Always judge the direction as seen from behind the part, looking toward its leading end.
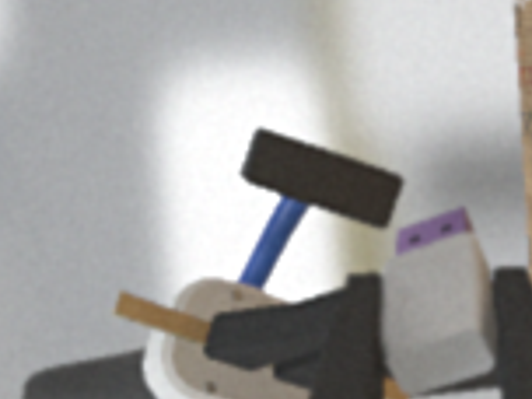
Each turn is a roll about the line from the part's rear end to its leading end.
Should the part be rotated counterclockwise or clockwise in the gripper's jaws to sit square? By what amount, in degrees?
19.5° clockwise
